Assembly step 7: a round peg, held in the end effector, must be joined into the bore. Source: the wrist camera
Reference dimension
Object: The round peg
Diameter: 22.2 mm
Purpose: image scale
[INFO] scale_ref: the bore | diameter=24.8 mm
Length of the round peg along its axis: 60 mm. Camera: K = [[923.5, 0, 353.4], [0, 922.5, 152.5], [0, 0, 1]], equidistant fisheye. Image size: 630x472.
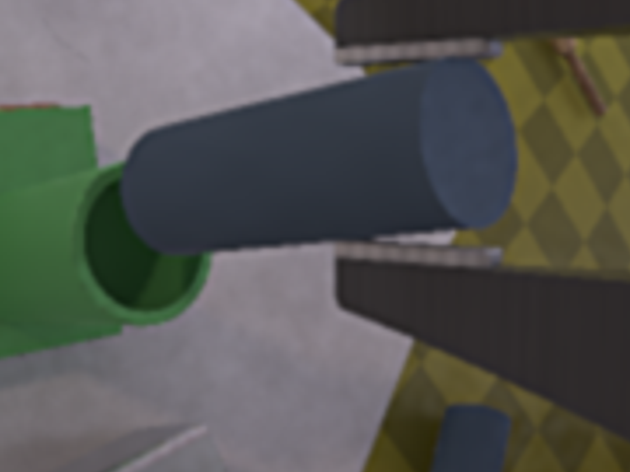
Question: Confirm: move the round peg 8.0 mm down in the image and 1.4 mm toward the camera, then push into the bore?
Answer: Not yet. Tilt the round peg's back end 6 degrees toward the camera, pivoting on its tip. Then make that move, and push it straight in.
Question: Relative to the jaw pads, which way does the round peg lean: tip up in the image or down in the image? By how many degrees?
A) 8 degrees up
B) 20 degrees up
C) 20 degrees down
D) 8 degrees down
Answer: D
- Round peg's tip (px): (174, 190)
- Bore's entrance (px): (145, 242)
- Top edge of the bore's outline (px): (134, 173)
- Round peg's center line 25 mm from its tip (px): (278, 173)
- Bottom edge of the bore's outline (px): (157, 310)
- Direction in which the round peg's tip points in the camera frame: [-0.76, 0.13, 0.64]
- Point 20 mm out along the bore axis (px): (209, 234)
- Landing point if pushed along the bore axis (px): (145, 196)
